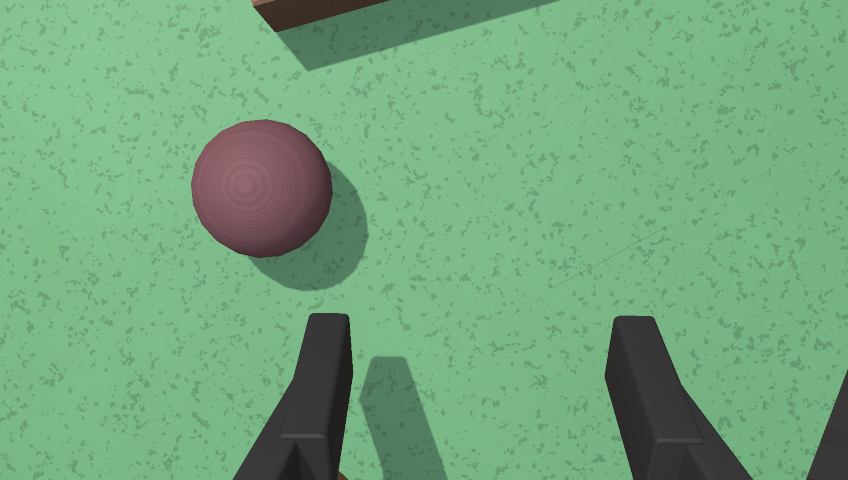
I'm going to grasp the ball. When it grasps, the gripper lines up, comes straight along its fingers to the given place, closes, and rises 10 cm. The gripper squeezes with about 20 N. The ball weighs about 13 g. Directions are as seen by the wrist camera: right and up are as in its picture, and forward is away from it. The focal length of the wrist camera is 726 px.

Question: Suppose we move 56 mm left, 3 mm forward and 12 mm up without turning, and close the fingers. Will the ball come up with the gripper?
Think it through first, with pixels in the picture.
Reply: Open fingertips: [121, 295] and [372, 297]
Their height above the table: 25 mm
Way in: clear.
Between the pads: nothing. They close 6 mm short of it.
Answer: No.

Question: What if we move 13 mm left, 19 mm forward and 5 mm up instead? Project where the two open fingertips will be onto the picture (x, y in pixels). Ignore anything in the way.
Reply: [311, 315] and [542, 317]

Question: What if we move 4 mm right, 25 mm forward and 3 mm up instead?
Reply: [374, 320] and [599, 322]

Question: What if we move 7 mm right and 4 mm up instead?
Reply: [379, 329] and [636, 331]
